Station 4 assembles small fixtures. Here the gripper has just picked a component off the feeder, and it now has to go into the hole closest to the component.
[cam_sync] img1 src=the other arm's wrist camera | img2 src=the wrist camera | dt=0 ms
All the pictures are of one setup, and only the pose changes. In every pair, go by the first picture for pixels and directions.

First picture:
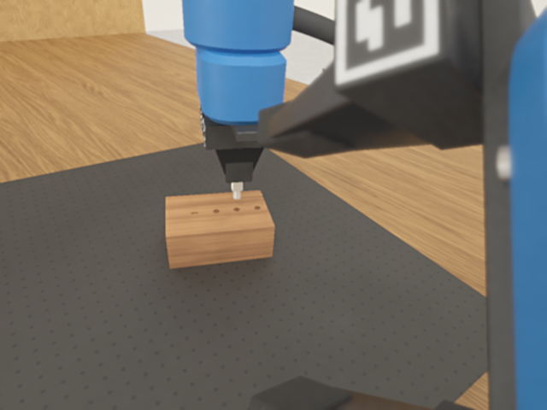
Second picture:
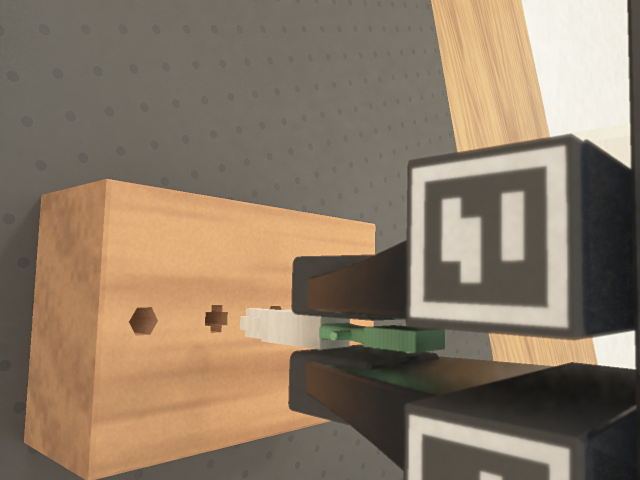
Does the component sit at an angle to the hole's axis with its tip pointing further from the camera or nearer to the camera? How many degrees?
0°
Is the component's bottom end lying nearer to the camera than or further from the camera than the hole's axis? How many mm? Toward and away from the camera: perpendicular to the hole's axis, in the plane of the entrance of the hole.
0.0 mm

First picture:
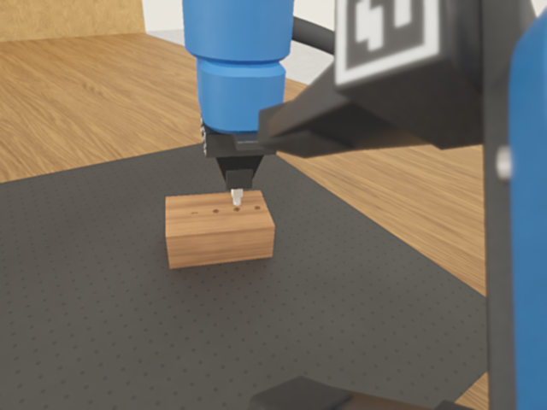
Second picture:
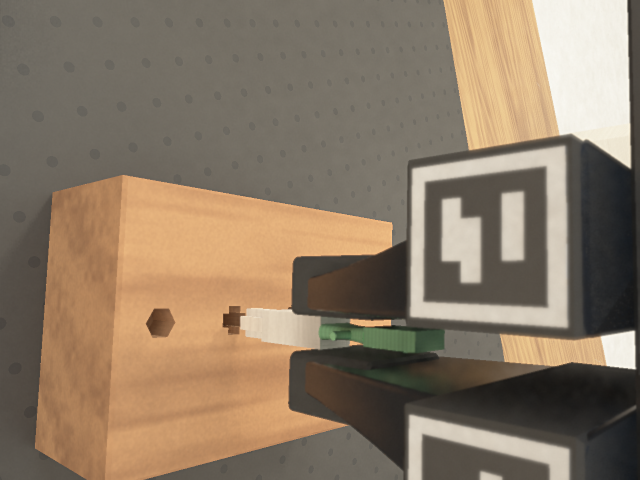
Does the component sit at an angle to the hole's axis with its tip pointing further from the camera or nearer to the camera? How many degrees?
0°
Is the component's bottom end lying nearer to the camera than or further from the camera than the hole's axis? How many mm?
0.0 mm
